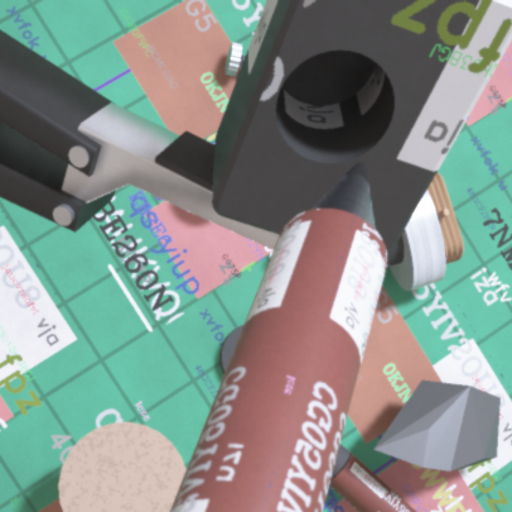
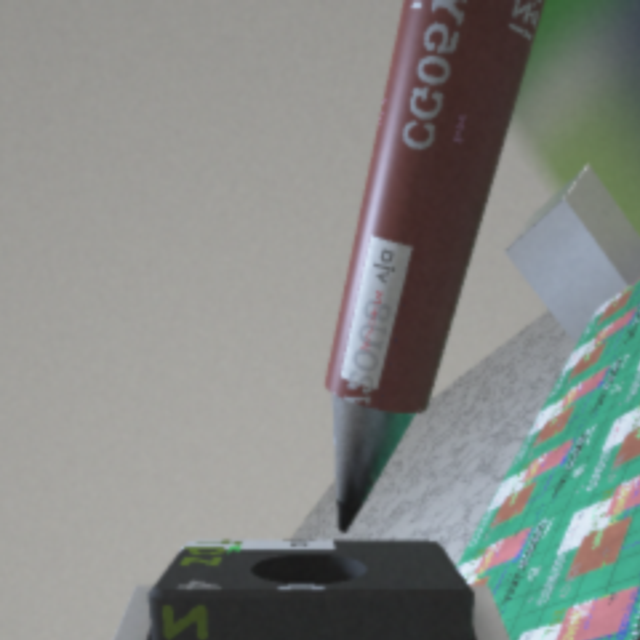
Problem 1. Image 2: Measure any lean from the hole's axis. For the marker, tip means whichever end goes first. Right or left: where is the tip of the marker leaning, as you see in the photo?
left

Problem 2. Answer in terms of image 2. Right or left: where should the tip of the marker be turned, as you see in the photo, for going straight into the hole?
right

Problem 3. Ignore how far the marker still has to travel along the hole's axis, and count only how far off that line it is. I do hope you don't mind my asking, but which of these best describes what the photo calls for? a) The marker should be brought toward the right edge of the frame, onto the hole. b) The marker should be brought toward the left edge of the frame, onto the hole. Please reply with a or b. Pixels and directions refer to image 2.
b

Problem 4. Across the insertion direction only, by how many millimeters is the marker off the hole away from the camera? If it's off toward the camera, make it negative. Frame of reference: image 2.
+7 mm

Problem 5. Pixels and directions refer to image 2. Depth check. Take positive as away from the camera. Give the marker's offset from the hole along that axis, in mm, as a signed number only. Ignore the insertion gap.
+7

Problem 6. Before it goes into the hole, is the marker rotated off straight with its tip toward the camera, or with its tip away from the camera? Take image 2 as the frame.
It's rotated with its tip away from the camera.

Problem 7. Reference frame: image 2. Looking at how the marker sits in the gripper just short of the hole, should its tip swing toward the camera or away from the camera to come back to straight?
Its tip should swing 12° toward the camera.

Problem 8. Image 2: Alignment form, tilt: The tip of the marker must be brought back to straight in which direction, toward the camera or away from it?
The tip must be brought back 12° toward the camera.
